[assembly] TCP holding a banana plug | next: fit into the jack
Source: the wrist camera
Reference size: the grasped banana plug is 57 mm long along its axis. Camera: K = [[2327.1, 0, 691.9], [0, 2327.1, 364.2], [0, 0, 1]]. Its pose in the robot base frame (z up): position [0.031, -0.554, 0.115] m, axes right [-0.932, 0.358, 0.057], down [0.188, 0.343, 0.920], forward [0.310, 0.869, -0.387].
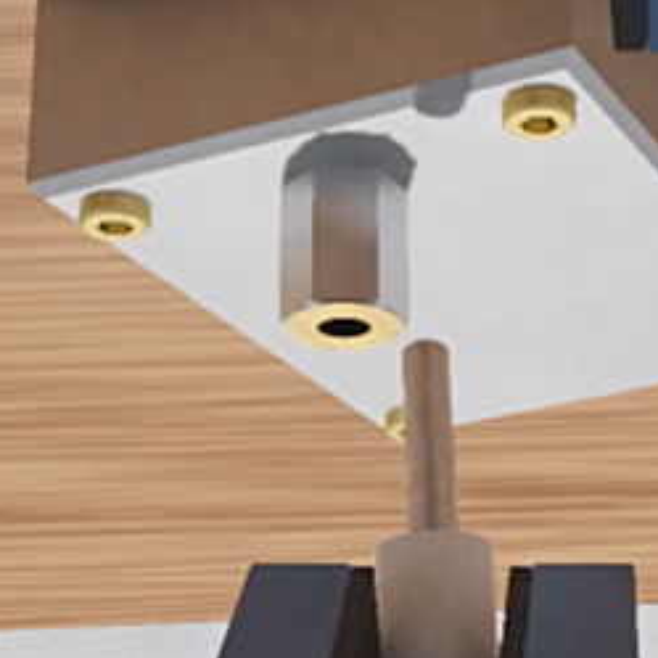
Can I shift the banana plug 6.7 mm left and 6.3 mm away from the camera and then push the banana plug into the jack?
Yes. It's already straight, so go ahead.
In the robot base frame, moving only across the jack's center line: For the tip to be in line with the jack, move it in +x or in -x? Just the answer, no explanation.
+x
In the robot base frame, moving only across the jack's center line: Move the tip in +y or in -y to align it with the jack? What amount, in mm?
2.5 mm +y
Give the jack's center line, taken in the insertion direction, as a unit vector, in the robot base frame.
[0.00, 0.00, -1.00]
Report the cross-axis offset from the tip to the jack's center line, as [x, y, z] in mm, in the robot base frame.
[8.9, 2.5, 0.0]
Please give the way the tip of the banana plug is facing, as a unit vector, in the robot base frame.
[0.03, 0.01, -1.00]
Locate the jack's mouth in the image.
(344, 327)
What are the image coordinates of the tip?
(425, 344)
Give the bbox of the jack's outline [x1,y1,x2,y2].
[316, 316, 372, 338]
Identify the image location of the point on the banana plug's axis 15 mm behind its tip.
(432, 515)
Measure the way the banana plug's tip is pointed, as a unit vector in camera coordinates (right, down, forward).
[-0.09, -0.91, 0.41]
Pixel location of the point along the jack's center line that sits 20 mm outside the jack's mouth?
(344, 550)
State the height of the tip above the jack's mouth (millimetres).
4.4
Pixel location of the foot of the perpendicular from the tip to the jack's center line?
(344, 374)
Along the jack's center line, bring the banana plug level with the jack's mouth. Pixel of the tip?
(424, 296)
